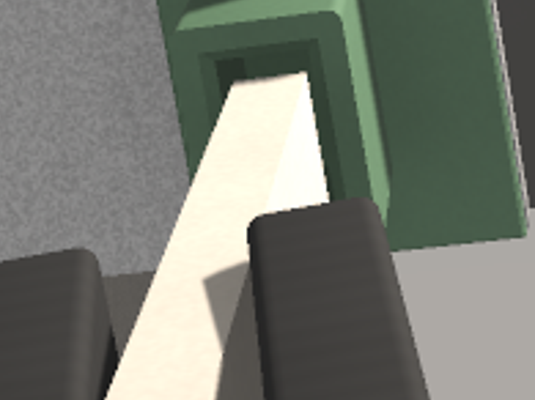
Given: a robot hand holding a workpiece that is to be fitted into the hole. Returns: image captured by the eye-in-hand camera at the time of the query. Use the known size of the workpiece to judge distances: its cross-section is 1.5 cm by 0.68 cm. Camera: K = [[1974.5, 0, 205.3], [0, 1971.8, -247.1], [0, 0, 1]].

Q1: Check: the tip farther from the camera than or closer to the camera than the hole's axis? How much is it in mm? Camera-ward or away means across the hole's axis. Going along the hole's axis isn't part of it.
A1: 0.4 mm closer
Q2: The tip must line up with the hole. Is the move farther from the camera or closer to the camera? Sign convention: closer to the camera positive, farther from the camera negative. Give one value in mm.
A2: -0.4
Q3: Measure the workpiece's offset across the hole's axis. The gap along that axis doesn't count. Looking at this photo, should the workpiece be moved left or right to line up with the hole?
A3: It should be moved left.
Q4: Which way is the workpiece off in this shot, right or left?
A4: It's off to the right.
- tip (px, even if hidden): [284, 150]
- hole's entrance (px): [275, 146]
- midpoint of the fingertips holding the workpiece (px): [193, 350]
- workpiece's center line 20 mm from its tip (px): [259, 235]
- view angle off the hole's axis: 21°
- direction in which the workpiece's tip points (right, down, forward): [0.14, -0.16, 0.98]
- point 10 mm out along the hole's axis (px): [263, 185]
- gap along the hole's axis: 1.3 mm
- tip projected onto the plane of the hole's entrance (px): [286, 145]
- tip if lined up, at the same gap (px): [273, 151]
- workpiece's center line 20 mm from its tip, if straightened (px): [260, 235]
